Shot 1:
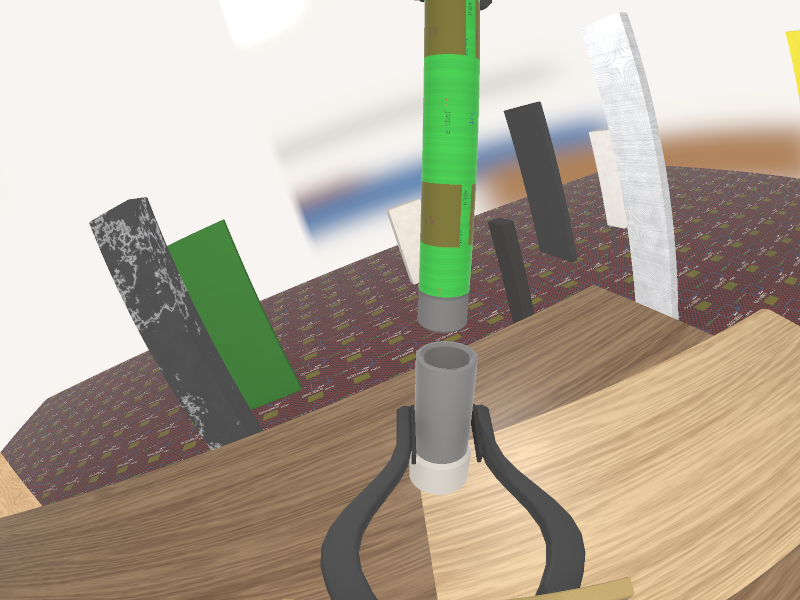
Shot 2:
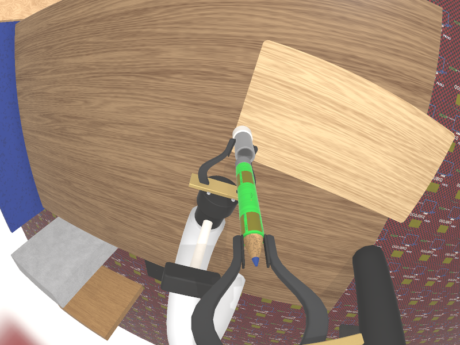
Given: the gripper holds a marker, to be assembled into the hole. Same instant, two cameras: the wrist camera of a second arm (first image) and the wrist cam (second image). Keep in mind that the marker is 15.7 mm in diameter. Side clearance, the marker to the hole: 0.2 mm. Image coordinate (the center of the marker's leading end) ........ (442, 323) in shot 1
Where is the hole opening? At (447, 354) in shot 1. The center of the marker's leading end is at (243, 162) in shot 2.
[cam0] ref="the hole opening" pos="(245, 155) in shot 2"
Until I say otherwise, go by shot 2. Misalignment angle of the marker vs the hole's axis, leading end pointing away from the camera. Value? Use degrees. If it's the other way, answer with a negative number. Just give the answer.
-1
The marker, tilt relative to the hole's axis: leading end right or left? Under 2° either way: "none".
none
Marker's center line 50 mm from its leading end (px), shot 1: (449, 163)
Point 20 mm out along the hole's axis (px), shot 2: (246, 165)
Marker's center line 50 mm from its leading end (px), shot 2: (247, 193)
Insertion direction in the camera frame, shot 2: [-0.01, -0.53, 0.85]
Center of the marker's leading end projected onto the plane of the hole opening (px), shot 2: (242, 156)
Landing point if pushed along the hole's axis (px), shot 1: (440, 358)
